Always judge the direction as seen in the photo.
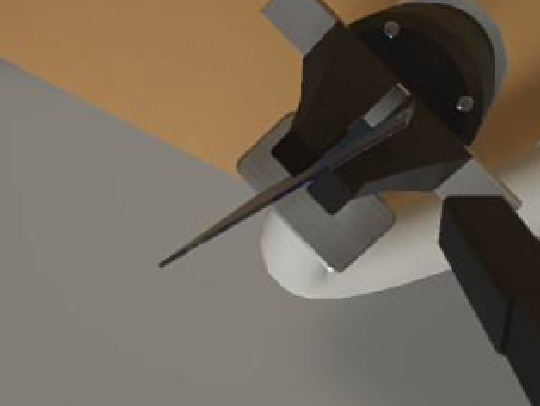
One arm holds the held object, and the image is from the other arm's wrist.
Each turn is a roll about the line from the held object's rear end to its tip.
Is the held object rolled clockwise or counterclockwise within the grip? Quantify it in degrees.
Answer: Clockwise, 13°
